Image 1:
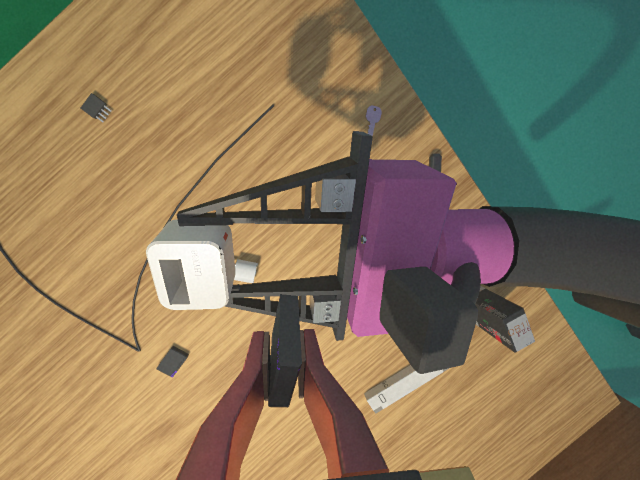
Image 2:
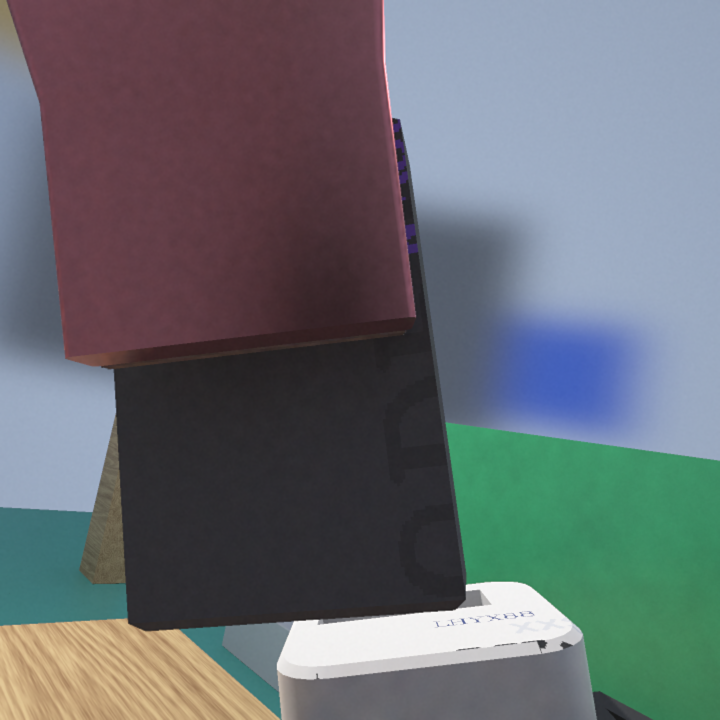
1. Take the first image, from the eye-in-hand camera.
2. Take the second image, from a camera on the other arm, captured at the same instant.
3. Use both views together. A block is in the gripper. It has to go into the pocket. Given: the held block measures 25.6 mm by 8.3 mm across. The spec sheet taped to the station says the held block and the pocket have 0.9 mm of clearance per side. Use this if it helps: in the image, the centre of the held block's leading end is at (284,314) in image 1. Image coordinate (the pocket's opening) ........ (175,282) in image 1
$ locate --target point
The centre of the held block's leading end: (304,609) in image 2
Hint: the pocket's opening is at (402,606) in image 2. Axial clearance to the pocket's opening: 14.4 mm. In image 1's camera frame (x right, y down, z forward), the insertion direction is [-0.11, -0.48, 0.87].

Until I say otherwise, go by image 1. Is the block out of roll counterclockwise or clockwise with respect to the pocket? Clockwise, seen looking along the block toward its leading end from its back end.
Clockwise

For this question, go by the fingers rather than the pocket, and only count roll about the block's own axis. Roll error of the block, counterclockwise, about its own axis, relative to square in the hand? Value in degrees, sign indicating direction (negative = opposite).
-10

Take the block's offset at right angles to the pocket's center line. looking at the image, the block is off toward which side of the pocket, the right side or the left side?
the right side

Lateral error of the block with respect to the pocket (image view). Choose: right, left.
Right

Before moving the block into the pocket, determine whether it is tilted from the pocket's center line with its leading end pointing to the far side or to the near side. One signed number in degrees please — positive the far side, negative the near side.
0
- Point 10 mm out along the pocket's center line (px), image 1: (167,296)
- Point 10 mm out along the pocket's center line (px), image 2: (394,543)
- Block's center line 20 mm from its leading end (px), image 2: (280,360)
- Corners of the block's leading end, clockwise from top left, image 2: (145,631), (184,608), (456,587), (455,610)
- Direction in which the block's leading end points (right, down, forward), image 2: [0.12, 0.98, -0.15]
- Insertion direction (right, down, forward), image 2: [0.11, 0.98, -0.14]
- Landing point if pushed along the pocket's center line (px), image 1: (284,295)

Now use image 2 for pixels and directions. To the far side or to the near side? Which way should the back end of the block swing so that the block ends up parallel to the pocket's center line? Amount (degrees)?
0°

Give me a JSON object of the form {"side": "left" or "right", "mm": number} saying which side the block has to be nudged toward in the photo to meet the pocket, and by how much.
{"side": "right", "mm": 10.4}

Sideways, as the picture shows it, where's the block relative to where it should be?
Too far left
